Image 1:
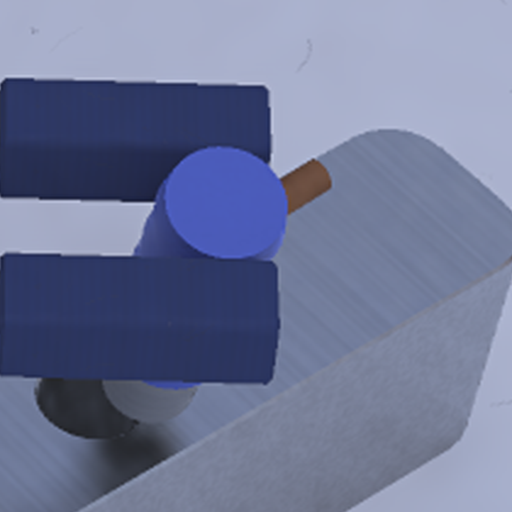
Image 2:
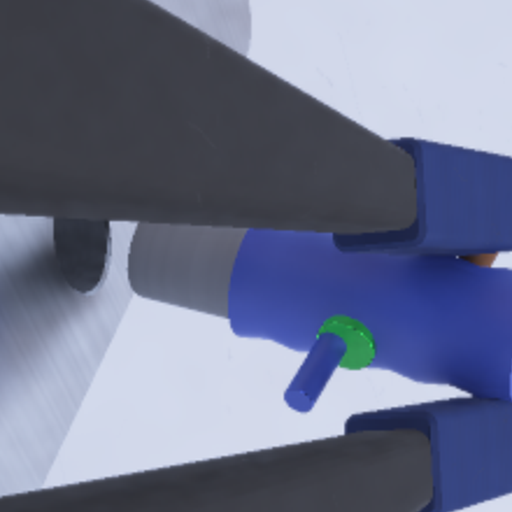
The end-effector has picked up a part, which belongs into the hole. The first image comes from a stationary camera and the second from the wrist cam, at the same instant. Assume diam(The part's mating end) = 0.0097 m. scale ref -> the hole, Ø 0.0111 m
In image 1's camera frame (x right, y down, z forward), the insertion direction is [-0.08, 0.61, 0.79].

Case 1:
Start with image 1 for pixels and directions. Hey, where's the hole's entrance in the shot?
(91, 395)

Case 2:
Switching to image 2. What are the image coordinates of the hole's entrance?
(83, 237)

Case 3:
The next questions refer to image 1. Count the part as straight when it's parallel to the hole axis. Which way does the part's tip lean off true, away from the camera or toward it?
Away

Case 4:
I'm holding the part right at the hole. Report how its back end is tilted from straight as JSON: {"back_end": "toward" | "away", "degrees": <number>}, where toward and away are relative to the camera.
{"back_end": "toward", "degrees": 16}

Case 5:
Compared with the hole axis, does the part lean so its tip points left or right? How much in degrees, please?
left, 5°

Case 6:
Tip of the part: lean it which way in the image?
Right

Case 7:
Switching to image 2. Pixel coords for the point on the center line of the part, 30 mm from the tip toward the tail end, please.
(427, 317)

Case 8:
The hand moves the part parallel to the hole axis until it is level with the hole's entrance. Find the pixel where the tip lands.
(108, 253)

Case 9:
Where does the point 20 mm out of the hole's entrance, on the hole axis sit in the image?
(266, 219)

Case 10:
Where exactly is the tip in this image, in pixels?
(148, 249)

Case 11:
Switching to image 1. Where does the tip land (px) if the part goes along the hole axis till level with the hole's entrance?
(141, 410)

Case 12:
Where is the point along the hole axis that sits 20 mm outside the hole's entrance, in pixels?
(118, 262)

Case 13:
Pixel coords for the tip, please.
(148, 380)

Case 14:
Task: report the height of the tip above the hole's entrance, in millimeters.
5 mm

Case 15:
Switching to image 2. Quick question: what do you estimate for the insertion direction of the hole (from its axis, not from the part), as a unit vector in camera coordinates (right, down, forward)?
[-0.91, 0.04, 0.41]

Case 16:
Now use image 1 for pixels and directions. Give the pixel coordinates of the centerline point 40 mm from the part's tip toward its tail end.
(225, 203)
